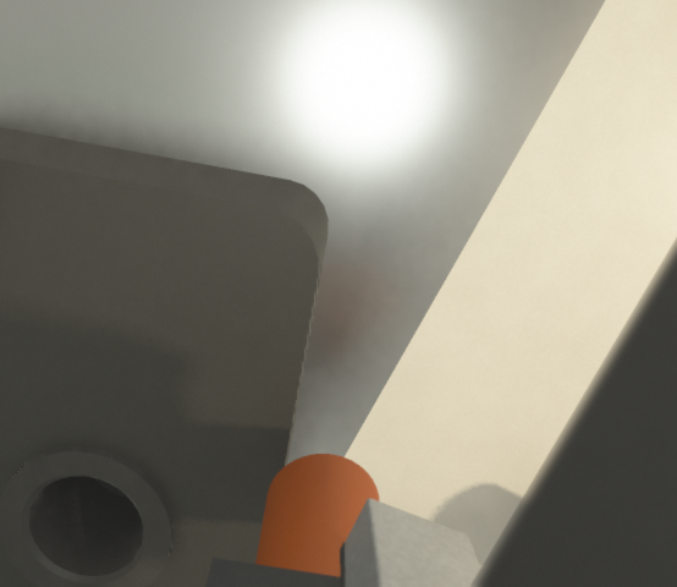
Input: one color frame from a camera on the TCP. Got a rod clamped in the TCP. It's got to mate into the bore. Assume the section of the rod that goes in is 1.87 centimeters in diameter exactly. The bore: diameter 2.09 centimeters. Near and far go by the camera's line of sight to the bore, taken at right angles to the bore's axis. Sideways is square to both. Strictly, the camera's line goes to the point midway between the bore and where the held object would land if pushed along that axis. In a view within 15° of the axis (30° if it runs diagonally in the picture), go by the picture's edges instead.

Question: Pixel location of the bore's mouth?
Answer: (84,530)
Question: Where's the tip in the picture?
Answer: (323,503)
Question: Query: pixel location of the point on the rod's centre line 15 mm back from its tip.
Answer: (321,563)
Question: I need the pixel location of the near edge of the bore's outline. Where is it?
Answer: (99,483)
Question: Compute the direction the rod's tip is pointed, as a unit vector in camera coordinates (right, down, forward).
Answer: [0.01, -0.29, 0.96]
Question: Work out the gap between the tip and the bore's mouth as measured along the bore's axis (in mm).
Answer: 5.6 mm
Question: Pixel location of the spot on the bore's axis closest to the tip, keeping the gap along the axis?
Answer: (71,550)
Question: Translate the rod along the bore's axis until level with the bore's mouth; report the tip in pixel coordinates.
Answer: (325,485)
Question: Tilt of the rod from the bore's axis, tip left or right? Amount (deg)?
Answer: Left, 2°
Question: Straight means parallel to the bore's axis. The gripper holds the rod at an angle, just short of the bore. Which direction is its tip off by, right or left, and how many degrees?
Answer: Left, 2 degrees
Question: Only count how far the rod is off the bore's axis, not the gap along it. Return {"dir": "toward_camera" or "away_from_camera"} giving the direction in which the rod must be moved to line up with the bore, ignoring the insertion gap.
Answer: {"dir": "away_from_camera"}
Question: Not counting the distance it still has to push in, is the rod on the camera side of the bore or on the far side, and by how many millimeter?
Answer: On the camera side, 25.3 mm.
